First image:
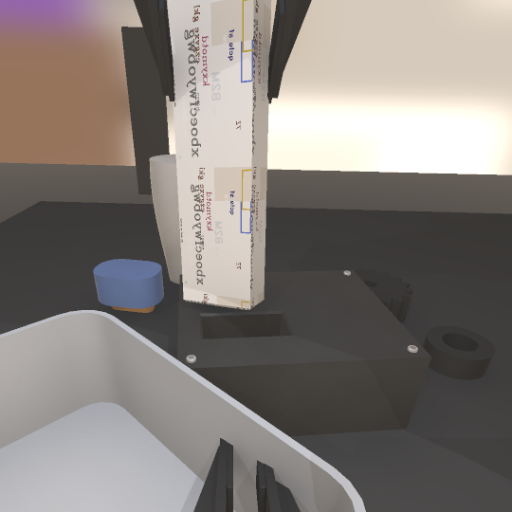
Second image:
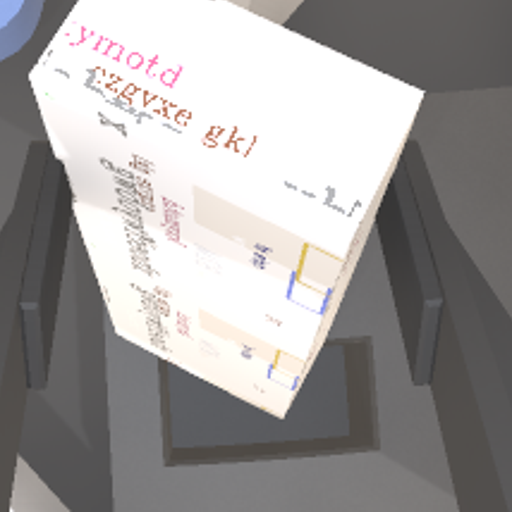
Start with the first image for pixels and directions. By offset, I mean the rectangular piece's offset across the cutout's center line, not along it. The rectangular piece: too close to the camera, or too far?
Too far
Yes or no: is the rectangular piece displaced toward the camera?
No
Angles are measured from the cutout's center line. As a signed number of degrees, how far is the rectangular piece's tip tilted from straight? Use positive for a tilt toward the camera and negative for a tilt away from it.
+11°
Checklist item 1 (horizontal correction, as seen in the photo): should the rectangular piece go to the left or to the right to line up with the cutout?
Right
